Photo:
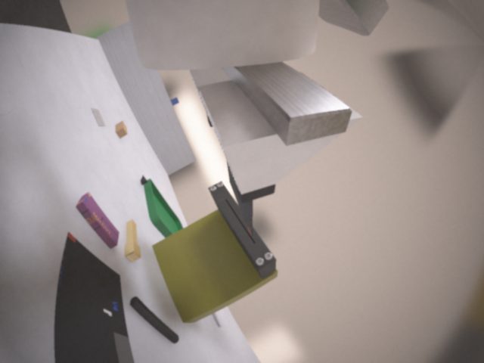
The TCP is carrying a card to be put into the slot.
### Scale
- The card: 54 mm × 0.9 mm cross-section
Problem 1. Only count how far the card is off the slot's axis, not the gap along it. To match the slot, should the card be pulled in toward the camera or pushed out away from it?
Pushed out

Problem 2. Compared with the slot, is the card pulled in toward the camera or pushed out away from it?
Pulled in

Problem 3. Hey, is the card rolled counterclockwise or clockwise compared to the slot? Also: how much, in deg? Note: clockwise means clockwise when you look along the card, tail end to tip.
Clockwise, 11°

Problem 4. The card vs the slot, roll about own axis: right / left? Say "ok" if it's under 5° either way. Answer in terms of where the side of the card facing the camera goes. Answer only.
Left
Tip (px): (239, 207)
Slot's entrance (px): (239, 220)
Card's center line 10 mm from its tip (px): (239, 199)
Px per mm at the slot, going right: 1.1
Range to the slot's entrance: 19.0 cm
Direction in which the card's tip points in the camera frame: [0.04, 0.64, 0.77]
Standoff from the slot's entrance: 2.87 cm
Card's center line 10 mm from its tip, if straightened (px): (237, 200)
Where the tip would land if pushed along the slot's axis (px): (244, 222)
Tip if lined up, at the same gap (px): (234, 204)
